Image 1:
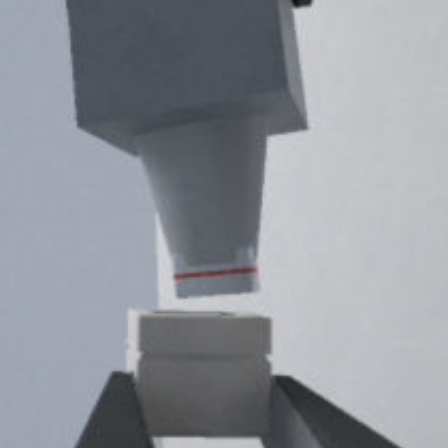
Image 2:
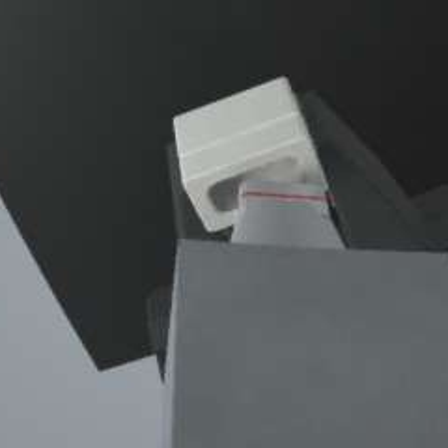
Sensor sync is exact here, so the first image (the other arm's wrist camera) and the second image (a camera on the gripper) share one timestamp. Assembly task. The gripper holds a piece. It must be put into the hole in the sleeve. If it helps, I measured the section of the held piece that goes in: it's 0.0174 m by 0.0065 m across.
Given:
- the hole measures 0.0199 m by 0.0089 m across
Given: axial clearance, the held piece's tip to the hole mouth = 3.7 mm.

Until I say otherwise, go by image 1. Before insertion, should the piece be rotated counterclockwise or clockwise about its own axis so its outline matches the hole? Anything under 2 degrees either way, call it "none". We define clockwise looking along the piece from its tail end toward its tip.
counterclockwise
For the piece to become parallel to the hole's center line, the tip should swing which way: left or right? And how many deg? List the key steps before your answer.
Tip at (217, 295)
50 mm back along its center line: (193, 68)
If it were straight, that would be at (220, 63)
The difference has a component of 26.8 px left
At about 4.62 px/mm, that's 26.8 / 4.62 = 5.8 mm
Its tail end leans asin(5.8 / 50) = 7° that way, so its tip points right
Final answer: left, 7 degrees
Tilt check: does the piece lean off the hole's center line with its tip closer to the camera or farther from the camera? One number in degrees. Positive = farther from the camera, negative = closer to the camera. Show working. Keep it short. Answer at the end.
Tip at (217, 295)
50 mm back along its center line: (193, 68)
If it were straight, that would be at (220, 63)
The difference has a component of 3.0 px farther from the camera
At about 1.24 px/mm, that's 3.0 / 1.24 = 2.4 mm
Its tail end leans asin(2.4 / 50) = 3° that way, so its tip points closer to the camera
Final answer: -3
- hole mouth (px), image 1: (196, 312)
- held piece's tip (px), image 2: (281, 194)
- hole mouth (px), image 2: (257, 187)
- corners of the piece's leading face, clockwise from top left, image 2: (242, 179), (323, 185), (317, 208), (238, 202)
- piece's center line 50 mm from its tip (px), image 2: (306, 396)
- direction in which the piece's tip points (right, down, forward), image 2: [-0.03, -0.50, 0.87]
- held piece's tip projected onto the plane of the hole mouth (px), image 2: (277, 182)
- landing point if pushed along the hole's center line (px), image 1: (217, 313)
